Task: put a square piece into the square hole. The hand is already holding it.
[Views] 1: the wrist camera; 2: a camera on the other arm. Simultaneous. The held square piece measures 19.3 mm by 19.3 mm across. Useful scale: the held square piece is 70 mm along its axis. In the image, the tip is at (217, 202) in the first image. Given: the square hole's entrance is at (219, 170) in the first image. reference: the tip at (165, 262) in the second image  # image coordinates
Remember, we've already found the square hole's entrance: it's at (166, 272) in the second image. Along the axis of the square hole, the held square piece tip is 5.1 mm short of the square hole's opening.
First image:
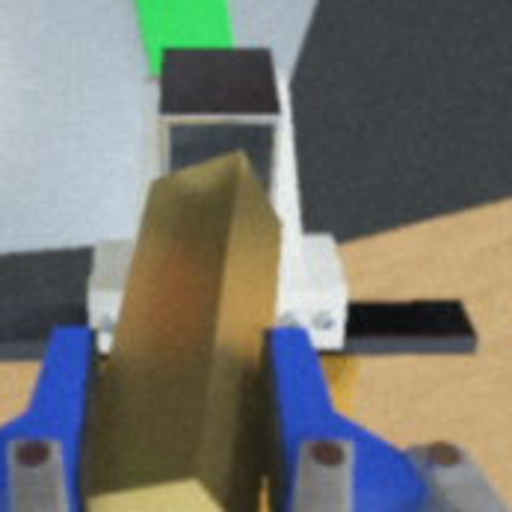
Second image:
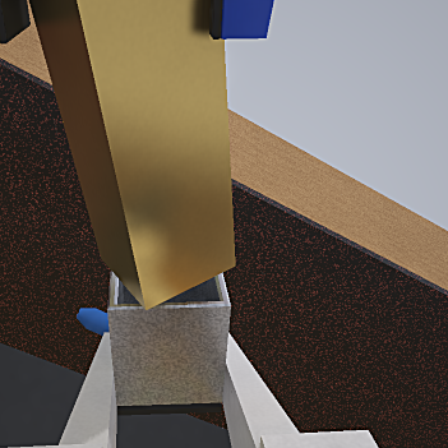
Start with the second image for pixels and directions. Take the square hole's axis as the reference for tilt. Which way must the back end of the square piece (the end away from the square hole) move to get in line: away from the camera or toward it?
Away from the camera

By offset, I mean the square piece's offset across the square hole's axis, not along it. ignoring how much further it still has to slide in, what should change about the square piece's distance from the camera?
make it farther

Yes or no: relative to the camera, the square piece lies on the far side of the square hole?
No

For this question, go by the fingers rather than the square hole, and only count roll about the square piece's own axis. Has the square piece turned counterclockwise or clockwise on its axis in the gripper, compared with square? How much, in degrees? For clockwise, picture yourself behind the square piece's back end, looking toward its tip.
counterclockwise, 28 deg

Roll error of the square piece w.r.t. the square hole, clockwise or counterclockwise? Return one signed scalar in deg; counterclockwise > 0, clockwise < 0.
27

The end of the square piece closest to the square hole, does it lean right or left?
It leans right.

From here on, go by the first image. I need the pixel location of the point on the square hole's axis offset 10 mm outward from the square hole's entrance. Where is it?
(221, 198)

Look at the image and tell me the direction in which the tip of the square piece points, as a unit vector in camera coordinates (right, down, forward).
[0.13, -0.70, 0.70]

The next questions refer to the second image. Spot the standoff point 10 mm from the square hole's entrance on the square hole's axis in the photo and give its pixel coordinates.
(166, 229)

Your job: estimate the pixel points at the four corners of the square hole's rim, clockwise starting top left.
(120, 250), (208, 247), (220, 299), (117, 302)

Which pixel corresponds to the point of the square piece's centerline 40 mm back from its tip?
(127, 37)

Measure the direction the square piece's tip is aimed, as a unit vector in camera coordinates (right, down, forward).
[0.14, 0.73, 0.67]

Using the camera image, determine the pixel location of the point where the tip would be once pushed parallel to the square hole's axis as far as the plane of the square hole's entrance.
(165, 284)

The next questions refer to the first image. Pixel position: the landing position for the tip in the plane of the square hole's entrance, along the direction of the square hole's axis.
(217, 187)

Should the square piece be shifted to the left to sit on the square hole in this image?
No

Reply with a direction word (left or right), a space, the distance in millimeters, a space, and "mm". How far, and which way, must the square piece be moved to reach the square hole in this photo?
right 0.6 mm
